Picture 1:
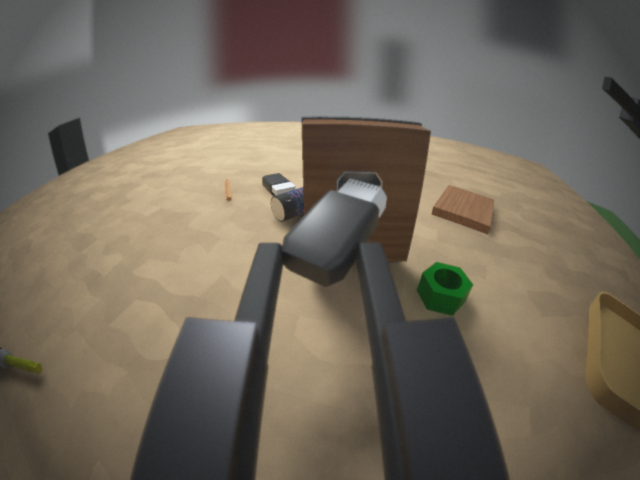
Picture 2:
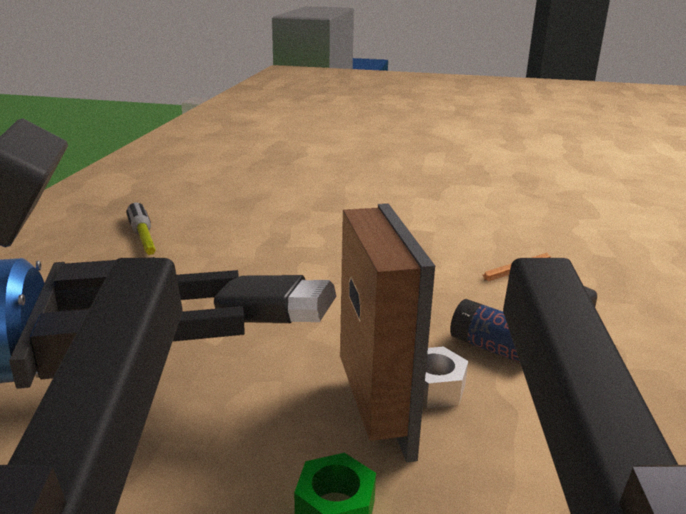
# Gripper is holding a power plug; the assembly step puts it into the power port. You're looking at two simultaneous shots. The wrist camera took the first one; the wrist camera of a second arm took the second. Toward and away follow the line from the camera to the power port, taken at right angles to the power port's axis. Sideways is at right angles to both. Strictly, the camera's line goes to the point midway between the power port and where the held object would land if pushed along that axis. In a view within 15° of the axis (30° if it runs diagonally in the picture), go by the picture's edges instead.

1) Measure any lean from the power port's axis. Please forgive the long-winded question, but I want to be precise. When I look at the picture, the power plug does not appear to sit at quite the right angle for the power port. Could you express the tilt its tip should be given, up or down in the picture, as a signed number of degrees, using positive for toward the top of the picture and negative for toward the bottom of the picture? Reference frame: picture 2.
+5°

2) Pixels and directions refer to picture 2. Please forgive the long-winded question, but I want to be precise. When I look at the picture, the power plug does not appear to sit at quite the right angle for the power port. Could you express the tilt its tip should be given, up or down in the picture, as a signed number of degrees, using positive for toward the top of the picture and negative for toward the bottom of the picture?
+5°

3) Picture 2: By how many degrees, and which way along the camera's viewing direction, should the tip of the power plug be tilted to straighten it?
33° away from the camera

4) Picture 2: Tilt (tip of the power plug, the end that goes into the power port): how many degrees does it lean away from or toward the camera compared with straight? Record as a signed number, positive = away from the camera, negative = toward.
-33°
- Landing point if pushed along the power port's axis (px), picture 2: (354, 296)
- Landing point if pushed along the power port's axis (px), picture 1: (361, 182)
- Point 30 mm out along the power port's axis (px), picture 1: (368, 206)
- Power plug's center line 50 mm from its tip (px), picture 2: (236, 298)

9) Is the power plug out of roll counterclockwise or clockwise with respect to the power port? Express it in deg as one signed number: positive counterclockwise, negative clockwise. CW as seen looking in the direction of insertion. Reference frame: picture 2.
0
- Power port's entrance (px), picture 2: (354, 296)

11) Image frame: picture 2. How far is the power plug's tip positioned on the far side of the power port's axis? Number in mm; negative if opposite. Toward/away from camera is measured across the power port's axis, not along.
-0.9
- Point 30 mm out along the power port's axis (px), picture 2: (293, 302)
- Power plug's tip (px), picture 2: (326, 298)
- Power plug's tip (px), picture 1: (364, 191)
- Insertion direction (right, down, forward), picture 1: [0.00, -0.55, 0.83]
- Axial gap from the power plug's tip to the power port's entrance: 14.0 mm
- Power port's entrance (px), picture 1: (359, 183)
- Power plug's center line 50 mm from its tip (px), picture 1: (313, 257)
